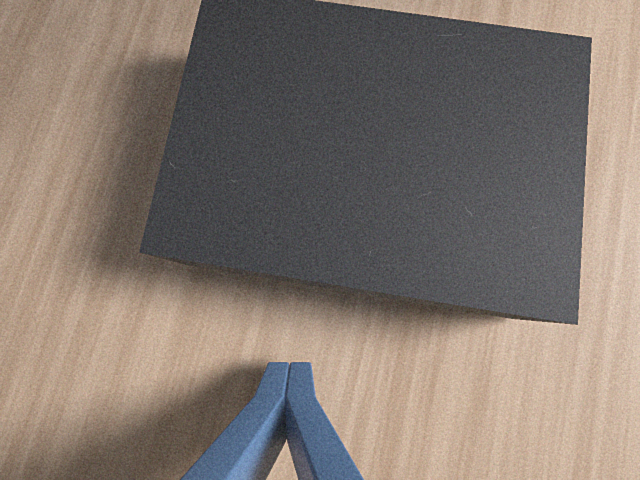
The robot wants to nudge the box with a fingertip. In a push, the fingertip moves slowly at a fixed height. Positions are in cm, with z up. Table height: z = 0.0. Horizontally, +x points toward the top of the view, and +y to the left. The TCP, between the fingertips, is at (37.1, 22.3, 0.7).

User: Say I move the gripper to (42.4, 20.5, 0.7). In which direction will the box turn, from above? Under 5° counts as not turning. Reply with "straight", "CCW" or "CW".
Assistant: straight

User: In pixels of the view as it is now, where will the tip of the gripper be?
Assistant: (338, 238)
